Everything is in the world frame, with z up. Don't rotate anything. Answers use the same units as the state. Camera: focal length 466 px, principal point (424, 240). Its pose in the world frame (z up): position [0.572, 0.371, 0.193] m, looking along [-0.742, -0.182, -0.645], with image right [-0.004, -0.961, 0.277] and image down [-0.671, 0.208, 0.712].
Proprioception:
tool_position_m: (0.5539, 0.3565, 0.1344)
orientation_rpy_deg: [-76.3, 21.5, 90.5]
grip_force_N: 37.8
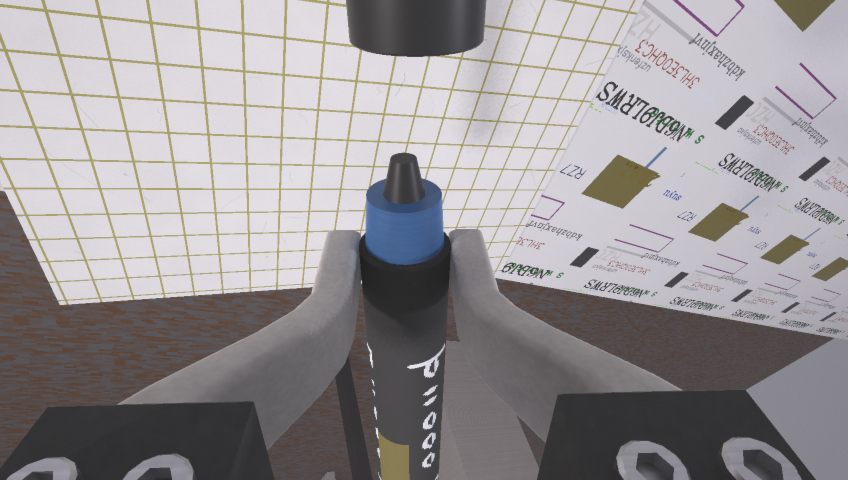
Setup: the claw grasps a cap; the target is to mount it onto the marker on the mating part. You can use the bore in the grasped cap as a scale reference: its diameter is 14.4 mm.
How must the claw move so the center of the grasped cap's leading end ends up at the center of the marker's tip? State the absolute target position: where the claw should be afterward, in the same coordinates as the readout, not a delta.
(0.5393, 0.3601, 0.1394)
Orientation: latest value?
[-76.3, 21.5, 90.5]
